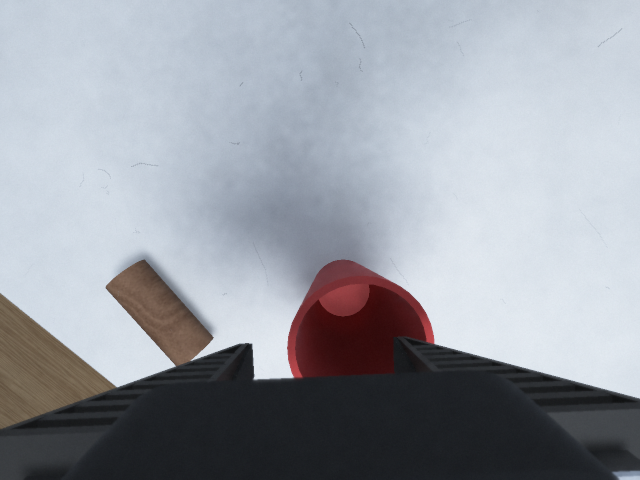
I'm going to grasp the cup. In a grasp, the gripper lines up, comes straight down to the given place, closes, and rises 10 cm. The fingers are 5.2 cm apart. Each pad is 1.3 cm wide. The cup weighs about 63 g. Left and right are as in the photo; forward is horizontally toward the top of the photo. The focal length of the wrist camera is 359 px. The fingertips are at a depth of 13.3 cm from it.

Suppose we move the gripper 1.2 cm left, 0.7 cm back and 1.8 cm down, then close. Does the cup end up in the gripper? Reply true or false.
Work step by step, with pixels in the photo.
Open fingertips: [232, 356] and [355, 351]
Their height above the table: 11.7 cm
Way in: clear.
Between the pads: nothing. They close 0.6 cm short of it.
Answer: false
